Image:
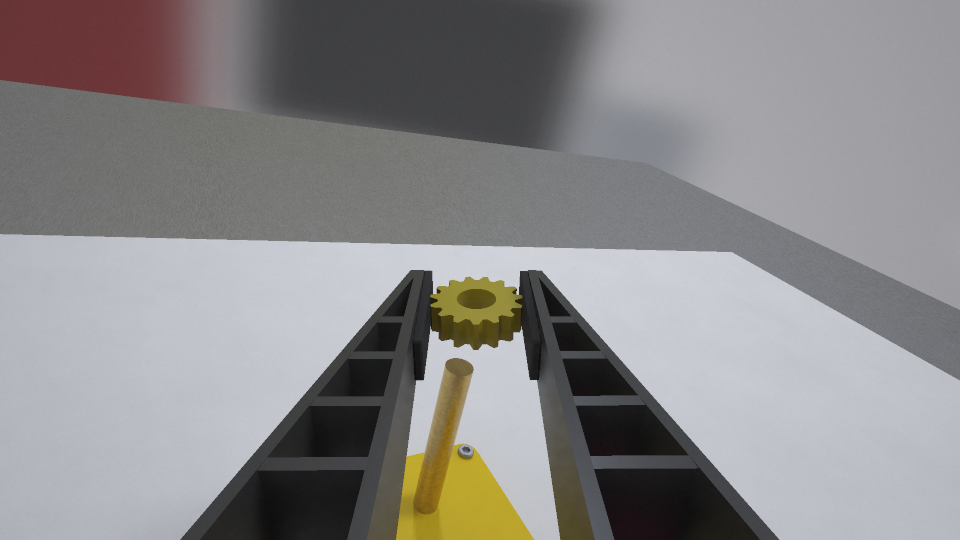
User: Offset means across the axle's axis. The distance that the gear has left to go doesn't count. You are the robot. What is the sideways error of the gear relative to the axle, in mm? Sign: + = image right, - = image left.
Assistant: +2 mm

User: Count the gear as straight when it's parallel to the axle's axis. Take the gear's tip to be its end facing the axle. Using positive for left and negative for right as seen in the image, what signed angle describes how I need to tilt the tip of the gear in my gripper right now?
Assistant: 11.6°

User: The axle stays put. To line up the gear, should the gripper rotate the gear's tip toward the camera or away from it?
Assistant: Rotate the tip 3.9° toward the camera.

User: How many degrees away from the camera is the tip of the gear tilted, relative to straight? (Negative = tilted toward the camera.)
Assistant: 3.9°

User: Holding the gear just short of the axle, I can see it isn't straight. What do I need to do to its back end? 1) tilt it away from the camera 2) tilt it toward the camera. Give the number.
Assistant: 1

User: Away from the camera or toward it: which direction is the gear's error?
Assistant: Away from the camera.

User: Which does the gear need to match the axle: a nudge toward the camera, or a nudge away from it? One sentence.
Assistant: It needs a nudge toward the camera.
